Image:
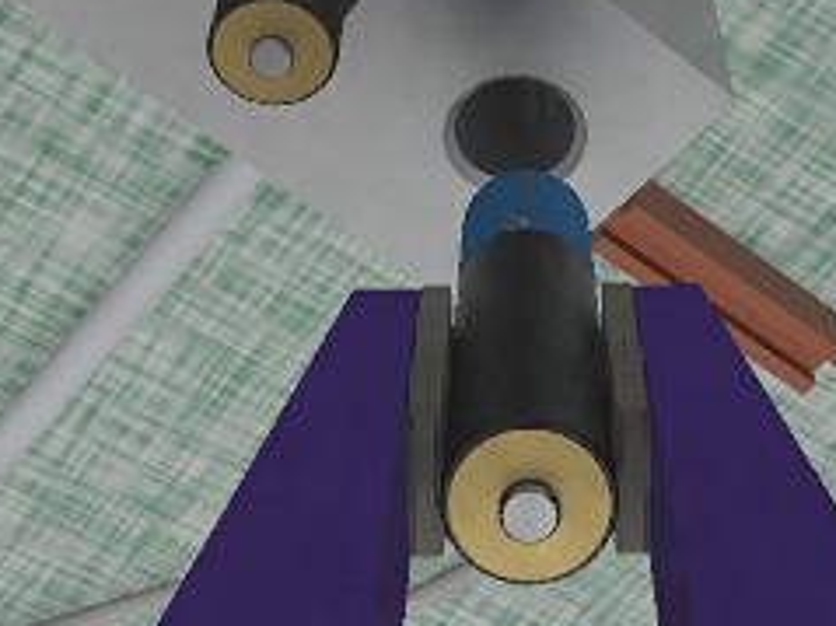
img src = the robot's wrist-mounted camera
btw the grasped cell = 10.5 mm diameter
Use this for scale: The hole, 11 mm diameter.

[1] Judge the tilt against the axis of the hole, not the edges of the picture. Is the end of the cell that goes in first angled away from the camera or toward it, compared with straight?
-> away
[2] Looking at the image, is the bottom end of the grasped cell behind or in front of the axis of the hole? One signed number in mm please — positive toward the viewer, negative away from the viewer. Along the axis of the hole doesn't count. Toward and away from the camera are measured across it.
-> +1
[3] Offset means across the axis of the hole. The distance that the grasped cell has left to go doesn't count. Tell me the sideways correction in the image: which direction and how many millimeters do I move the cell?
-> Left, 1 mm
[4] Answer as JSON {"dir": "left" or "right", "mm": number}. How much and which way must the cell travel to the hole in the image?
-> {"dir": "left", "mm": 1}
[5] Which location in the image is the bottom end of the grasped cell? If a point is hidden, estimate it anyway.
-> (525, 229)
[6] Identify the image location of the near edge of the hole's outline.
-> (514, 84)
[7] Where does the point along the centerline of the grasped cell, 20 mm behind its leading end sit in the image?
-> (527, 331)
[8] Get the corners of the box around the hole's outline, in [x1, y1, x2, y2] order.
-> [454, 85, 575, 186]
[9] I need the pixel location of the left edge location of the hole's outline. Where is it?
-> (454, 137)
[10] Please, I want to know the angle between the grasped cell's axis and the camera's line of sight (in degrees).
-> 21
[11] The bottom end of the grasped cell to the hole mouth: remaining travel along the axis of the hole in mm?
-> 16 mm
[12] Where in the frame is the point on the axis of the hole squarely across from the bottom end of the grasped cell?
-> (516, 243)
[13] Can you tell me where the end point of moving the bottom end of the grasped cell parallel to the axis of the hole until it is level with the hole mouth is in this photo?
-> (523, 123)
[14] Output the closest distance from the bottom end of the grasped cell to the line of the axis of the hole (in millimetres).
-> 2
